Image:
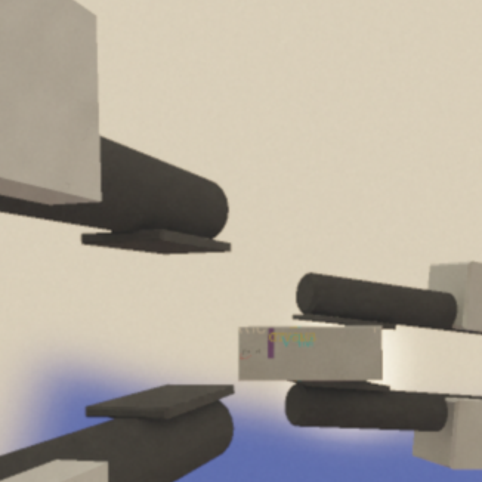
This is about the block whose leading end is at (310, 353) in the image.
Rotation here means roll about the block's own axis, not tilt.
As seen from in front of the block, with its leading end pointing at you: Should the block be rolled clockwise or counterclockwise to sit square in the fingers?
Clockwise

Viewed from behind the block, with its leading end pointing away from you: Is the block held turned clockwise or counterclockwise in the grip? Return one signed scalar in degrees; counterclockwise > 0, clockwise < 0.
-6
